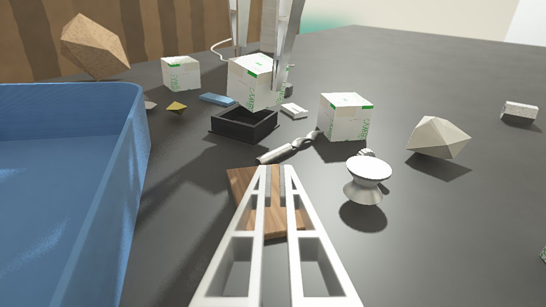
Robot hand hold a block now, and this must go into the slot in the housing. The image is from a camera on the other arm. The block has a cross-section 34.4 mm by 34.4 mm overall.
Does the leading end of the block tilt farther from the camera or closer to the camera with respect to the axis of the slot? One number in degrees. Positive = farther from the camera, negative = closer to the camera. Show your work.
If it were straight, the block would be seen about 71° from end-on
It's seen about 63° from end-on
Its upper end leans 71 - 63 = 8° closer to the camera, so its leading end points farther from the camera
Final answer: 8
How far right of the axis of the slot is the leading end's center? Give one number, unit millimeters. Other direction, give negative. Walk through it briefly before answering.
Leading end at (254, 99), slot at (245, 113)
Gap along the axis ≈ 15.1 mm
Pushed straight in, it lands at (254, 115)
Its miss has a component of 9.2 px right
Scale that way ≈ 1.13 px/mm
Offset = 9.2 / 1.13 = 8.1 mm
Final answer: 8.1
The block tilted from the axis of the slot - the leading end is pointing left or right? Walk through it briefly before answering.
Leading end at (254, 99)
30 mm back along its center line: (258, 65)
If it were straight, that would be at (255, 63)
The difference has a component of 2.8 px right
At about 1.24 px/mm, that's 2.8 / 1.24 = 2.3 mm
Its upper end leans asin(2.3 / 30) = 4° that way, so its leading end points left
Final answer: left
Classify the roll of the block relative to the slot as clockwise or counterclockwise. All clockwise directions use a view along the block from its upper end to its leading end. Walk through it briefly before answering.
Across its leading end, its midline runs from (239, 104) to (269, 94)
Matched to the slot, that would run from (244, 106) to (264, 92)
So it's rolled about 18° clockwise
Final answer: clockwise
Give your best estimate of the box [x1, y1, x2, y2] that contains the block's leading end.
[226, 87, 282, 113]
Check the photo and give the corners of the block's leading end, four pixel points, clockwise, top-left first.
(226, 95), (256, 87), (282, 102), (252, 113)
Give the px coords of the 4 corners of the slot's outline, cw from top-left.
(217, 115), (239, 103), (272, 111), (252, 124)
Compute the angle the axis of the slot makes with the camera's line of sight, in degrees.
68°
